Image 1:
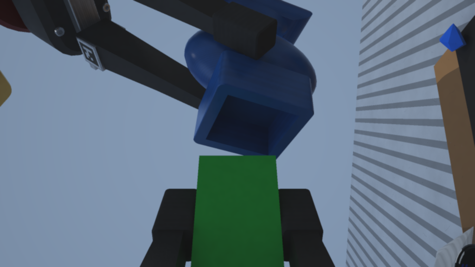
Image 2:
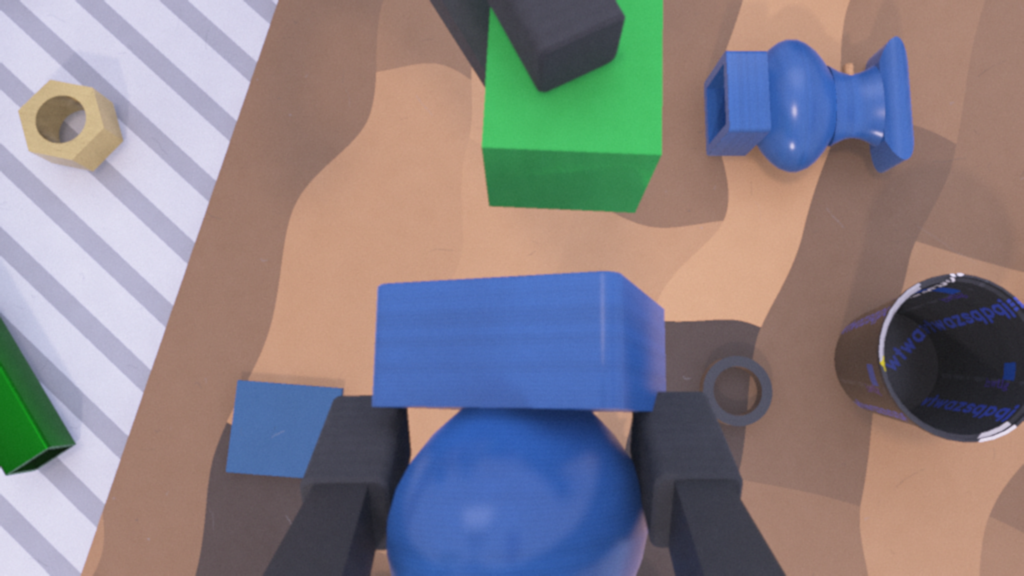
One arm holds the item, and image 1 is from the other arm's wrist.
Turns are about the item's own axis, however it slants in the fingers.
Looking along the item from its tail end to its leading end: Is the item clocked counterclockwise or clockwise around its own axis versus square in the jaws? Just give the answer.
Counterclockwise
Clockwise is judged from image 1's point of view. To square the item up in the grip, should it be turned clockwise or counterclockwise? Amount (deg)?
20° counterclockwise
